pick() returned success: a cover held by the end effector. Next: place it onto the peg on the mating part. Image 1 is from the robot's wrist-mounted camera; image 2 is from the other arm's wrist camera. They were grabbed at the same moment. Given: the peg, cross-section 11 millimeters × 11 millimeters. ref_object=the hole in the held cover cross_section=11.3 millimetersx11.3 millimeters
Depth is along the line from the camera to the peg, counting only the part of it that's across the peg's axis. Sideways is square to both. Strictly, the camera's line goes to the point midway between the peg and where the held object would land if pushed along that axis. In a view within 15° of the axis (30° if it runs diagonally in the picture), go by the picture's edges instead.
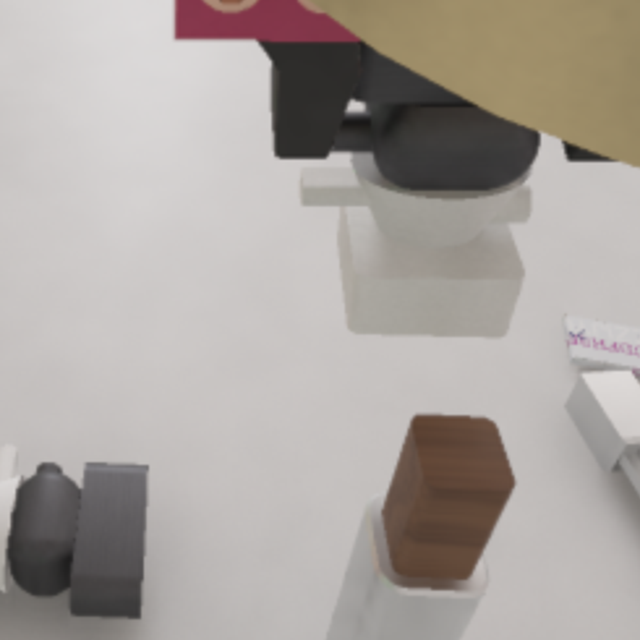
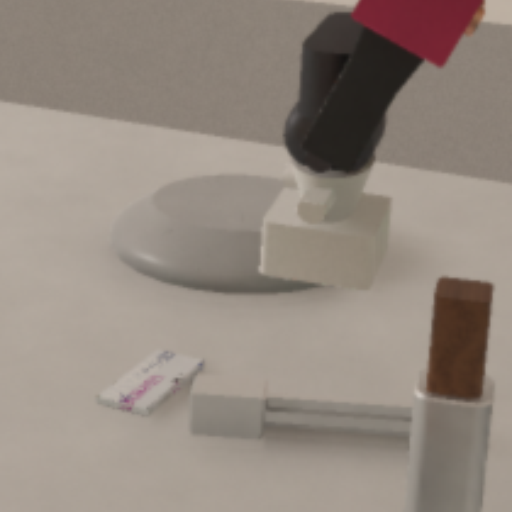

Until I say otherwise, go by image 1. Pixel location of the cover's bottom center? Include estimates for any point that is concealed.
x=416, y=282

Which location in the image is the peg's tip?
x=461, y=450

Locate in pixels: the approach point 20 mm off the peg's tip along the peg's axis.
x=506, y=338

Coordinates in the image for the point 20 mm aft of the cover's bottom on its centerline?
x=437, y=173

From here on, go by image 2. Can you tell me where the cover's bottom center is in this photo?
x=325, y=261

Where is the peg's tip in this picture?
x=464, y=289

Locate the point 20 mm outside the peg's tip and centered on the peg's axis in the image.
x=473, y=191

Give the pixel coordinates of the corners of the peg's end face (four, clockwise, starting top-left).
x=438, y=276, x=494, y=282, x=491, y=303, x=433, y=296

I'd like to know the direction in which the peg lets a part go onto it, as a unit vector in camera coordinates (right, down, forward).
[-0.05, 0.96, 0.29]

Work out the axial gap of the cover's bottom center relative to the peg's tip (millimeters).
2.7

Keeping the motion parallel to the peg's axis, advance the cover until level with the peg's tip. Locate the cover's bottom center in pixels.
x=324, y=274

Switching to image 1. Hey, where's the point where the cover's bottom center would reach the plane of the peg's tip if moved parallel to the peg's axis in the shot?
x=412, y=296

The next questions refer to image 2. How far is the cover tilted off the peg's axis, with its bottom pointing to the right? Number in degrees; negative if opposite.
-1

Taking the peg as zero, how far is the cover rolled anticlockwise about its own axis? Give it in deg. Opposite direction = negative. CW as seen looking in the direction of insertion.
-2

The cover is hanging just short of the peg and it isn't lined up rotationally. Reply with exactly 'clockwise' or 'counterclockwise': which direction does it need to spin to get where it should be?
counterclockwise

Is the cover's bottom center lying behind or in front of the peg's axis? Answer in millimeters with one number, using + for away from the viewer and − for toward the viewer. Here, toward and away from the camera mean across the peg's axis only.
1.7

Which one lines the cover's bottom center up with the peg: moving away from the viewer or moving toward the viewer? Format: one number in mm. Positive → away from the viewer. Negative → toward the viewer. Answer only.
-1.7

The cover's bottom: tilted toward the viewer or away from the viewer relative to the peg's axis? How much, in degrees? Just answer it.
4° away

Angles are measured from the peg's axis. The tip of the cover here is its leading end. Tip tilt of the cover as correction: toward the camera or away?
As correction, the tip should be tilted 4° toward the camera.

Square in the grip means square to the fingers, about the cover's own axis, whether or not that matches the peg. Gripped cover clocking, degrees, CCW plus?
-5°

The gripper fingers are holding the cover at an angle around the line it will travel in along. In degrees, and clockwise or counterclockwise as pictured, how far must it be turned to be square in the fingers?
5 degrees, counterclockwise
